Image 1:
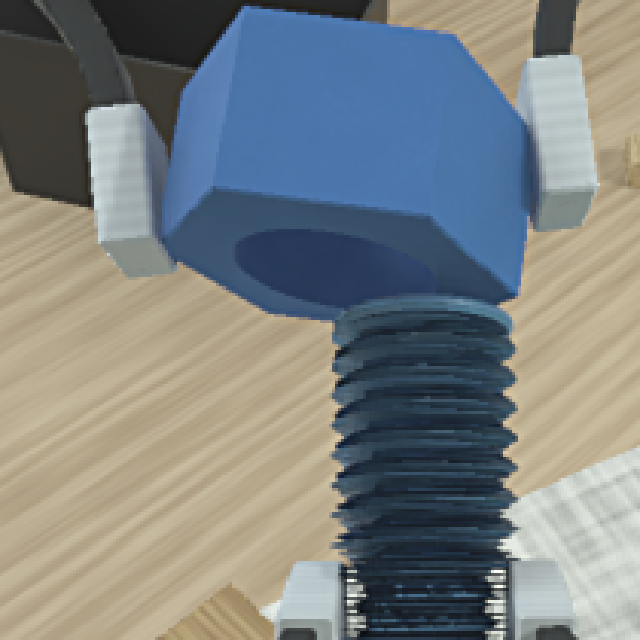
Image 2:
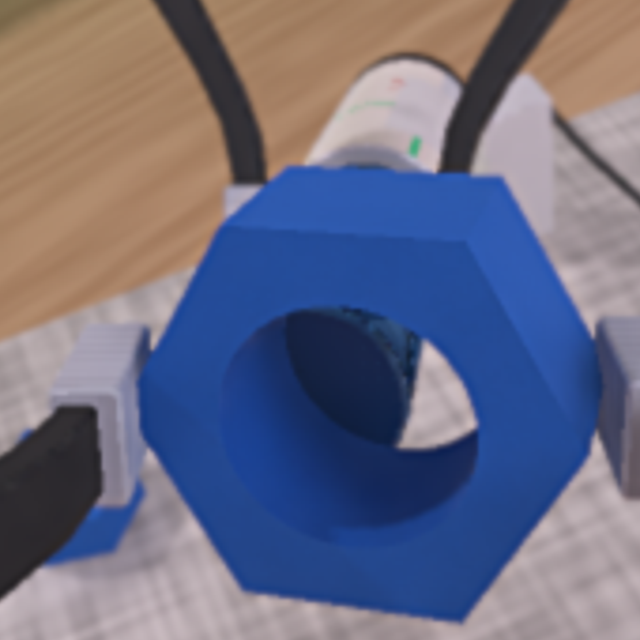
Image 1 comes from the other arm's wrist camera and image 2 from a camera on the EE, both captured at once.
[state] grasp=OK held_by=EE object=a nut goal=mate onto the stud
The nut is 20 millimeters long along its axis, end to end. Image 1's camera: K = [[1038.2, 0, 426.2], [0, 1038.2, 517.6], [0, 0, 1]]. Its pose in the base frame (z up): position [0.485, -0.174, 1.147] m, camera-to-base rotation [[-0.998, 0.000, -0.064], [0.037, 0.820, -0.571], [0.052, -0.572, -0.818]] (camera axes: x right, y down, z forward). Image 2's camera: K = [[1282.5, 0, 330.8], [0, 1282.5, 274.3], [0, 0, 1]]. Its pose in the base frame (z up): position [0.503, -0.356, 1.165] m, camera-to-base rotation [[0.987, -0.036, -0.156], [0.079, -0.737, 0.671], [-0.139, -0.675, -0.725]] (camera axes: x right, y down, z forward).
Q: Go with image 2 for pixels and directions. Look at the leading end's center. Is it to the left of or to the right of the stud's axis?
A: Right
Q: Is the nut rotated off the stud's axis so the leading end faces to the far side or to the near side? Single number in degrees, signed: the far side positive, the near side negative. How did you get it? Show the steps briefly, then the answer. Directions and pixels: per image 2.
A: If it were straight, the nut would be seen about 23° from end-on
It's seen about 27° from end-on
Its rear end leans 27 - 23 = 4° to the far side, so its leading end points to the near side
Answer: -4
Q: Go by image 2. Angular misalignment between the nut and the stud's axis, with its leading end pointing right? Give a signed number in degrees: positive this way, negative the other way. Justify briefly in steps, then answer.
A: Leading end at [395, 344]
20 mm back along its center line: [345, 429]
If it were straight, that would be at [376, 426]
The difference has a component of 28.5 px left
At about 10.89 px/mm, that's 28.5 / 10.89 = 2.6 mm
Its rear end leans asin(2.6 / 20) = 7° that way, so its leading end points right
Answer: 7
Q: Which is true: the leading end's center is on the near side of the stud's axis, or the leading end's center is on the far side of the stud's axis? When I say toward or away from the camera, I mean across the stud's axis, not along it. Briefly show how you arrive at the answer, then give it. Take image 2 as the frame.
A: Image 2: leading end at [395, 344], stud at [305, 401]
Image 1: leading end at [335, 273], stud at [423, 321]
Let g be the gap along the axis, d the offset away from image 2's camera, and s the offset to the right in image 2
s ≈ 7.6 mm
In image 2 it looks -9.0 mm out along the axis: 0.45 g + 0.89 d - 0.05 s = -9.0
In image 1 it looks 5.7 mm out along the axis: 0.95 g - 0.28 d - 0.08 s = 5.7
Solving: g = 3.3 mm, d = -11.4 mm
Answer: Near side
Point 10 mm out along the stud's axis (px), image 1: [422, 245]
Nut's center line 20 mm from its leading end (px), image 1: [359, 118]
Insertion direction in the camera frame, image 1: [0.01, 0.99, -0.11]
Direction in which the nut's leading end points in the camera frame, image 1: [-0.14, 0.98, -0.14]
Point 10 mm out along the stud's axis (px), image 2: [290, 441]
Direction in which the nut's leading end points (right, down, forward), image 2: [0.28, -0.34, 0.90]
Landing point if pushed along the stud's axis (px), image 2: [398, 332]
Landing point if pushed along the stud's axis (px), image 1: [335, 300]
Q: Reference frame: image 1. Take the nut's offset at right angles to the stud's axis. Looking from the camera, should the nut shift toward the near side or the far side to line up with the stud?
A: Far side
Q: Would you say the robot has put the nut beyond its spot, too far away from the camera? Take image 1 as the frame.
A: No
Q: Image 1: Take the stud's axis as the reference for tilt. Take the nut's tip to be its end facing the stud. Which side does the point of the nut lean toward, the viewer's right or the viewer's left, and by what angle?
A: The viewer's left, 8°
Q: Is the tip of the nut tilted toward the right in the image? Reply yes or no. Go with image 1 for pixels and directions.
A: no
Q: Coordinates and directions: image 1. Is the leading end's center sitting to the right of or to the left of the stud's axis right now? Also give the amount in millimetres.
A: Left, 10.9 mm
